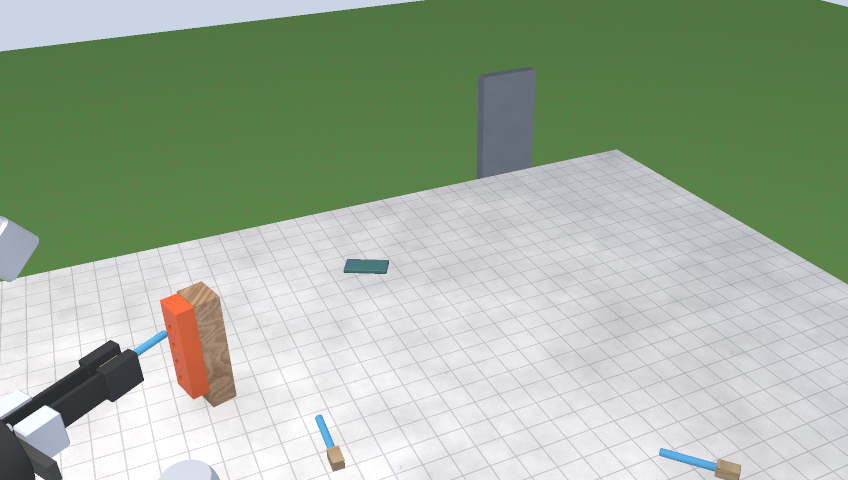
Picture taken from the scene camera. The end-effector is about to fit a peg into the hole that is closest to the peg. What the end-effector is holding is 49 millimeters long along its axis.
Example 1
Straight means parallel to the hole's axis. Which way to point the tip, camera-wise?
Toward the camera.

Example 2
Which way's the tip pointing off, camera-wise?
Away from the camera.

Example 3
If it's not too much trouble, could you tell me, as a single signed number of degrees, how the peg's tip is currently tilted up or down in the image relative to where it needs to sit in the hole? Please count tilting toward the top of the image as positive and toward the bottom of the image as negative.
+10°
